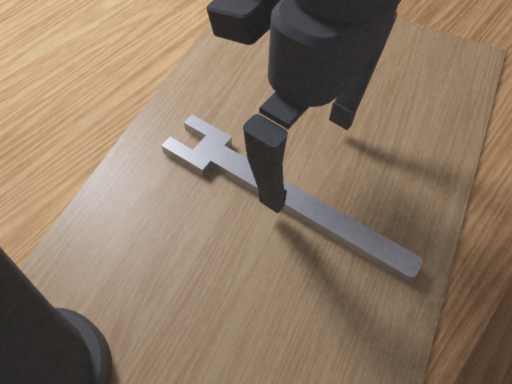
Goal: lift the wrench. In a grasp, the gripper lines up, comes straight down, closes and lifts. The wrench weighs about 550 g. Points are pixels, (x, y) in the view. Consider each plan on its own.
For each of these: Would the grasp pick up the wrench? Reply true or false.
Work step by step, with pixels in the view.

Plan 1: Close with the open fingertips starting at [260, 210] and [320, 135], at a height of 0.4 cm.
Way in: clear.
The fingers overlap it by 0.8 cm from their tips.
Width at the pads: 2.0 cm
Once gripped, the pads press on it head-on.
Weight: about 550 g
Center of mass: [276, 190], 0.1 cm horizontally from the middle of where it's gripped
The pads can hold that.
Answer: true

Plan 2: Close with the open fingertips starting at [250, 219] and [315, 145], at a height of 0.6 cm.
Way in: clear.
The fingers overlap it by 0.6 cm from their tips.
Width at the pads: 2.0 cm
Once gripped, the pads press on it head-on.
Weight: about 550 g
Center of mass: [276, 190], 0.1 cm horizontally from the middle of where it's gripped
The pads can hold that.
Answer: true
